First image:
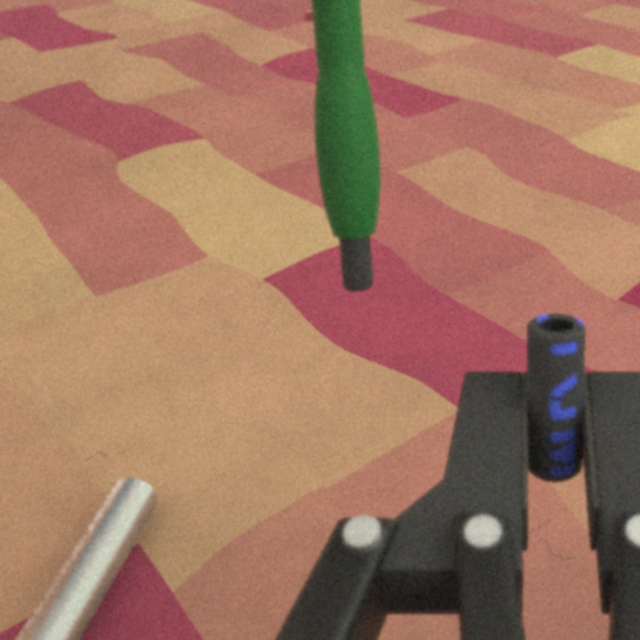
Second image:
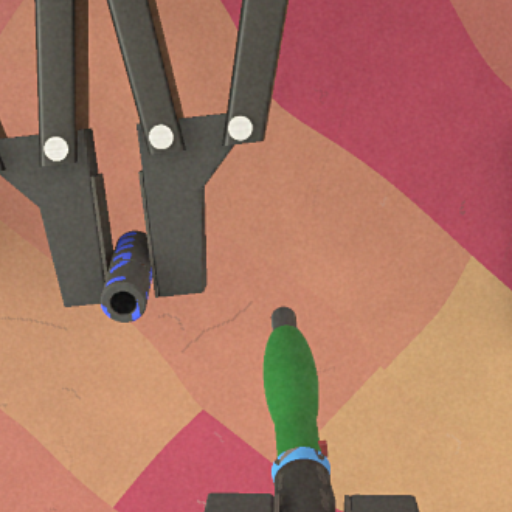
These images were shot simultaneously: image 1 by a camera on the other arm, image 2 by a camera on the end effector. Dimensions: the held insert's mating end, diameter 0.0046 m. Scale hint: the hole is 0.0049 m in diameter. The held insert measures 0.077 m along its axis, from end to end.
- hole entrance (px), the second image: [123, 303]
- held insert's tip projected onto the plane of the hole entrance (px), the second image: [282, 304]
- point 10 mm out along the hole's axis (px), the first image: [557, 260]
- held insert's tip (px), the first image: [358, 287]
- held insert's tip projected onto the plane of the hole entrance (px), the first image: [359, 313]

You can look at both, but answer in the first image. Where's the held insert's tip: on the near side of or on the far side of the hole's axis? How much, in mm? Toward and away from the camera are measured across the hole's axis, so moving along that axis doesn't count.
far side, 6 mm

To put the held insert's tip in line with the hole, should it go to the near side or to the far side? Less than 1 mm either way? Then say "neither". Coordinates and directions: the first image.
near side

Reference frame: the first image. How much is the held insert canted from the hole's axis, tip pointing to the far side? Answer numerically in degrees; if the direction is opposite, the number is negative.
-2

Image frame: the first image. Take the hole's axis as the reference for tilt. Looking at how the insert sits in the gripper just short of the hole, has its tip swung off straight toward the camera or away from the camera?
Its tip has swung 2° toward the camera.
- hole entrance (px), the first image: [556, 324]
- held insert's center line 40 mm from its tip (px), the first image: [337, 14]
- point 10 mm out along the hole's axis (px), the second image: [116, 330]
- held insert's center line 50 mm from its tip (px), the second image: [304, 497]
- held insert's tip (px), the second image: [283, 315]

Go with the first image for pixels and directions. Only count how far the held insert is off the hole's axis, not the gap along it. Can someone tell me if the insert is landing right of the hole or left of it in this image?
It's landing left of it.

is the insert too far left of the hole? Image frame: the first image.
yes

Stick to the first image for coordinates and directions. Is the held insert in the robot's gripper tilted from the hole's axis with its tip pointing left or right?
right

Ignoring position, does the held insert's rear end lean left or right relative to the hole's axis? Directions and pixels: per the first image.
left

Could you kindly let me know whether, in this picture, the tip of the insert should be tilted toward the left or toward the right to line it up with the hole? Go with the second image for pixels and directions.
The tip should be tilted toward the right.

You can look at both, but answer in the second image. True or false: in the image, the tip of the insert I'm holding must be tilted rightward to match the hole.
True

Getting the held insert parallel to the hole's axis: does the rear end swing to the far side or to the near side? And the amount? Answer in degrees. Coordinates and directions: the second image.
near side, 1°

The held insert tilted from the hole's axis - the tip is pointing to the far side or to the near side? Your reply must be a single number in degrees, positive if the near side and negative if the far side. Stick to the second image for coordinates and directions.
1
